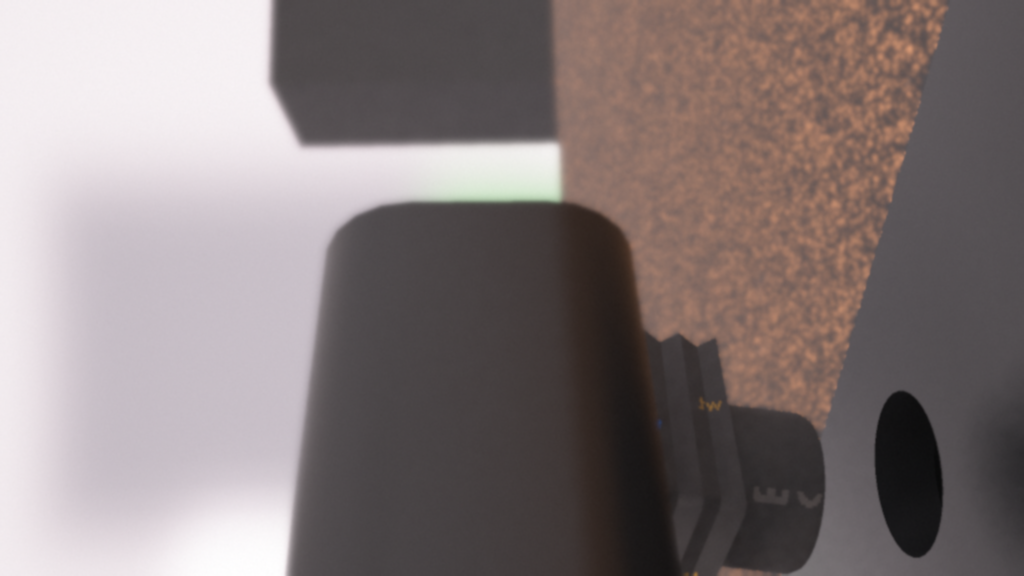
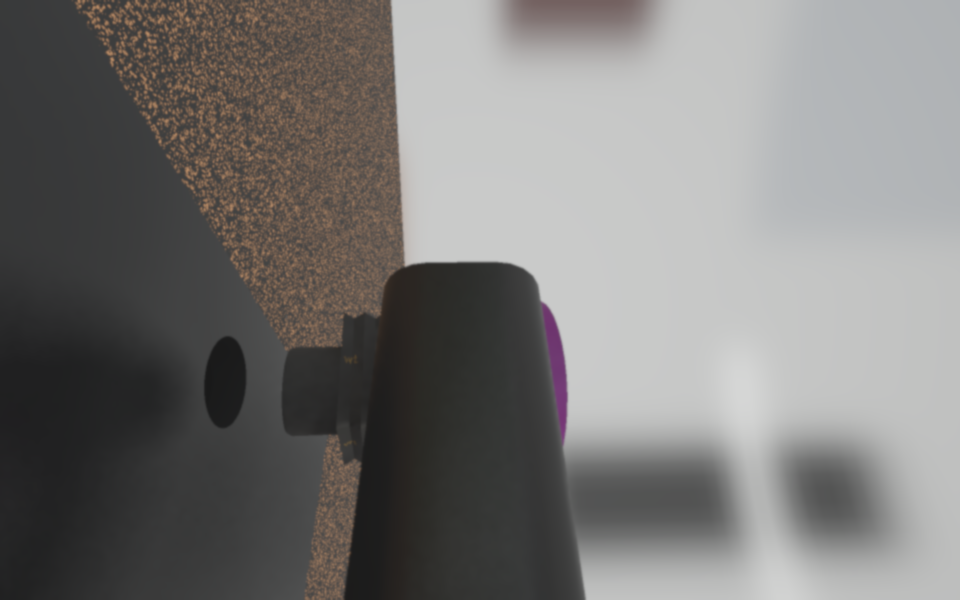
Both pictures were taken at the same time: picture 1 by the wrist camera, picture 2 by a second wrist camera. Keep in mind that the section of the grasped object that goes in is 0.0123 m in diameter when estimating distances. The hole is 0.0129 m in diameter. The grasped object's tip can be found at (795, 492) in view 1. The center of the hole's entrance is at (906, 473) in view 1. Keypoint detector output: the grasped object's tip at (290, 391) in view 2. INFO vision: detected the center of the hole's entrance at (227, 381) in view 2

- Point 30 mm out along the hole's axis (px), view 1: (521, 482)
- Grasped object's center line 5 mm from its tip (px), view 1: (731, 485)
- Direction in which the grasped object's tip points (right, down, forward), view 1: [0.99, 0.13, 0.06]
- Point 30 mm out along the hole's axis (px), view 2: (440, 378)
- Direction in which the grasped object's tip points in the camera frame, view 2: [-0.98, -0.01, -0.17]
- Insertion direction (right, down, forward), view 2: [-1.00, 0.01, -0.02]
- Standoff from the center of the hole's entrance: 9.1 mm
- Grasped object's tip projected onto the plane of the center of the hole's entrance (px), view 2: (224, 392)
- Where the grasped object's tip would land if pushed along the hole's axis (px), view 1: (912, 490)
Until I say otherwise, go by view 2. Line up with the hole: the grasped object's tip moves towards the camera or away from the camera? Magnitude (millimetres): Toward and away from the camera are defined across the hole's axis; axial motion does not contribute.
0.8 mm away
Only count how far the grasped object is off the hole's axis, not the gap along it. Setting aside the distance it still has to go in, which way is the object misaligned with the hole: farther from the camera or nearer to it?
Nearer
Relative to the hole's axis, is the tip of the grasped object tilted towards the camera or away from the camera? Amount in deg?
9 degrees towards
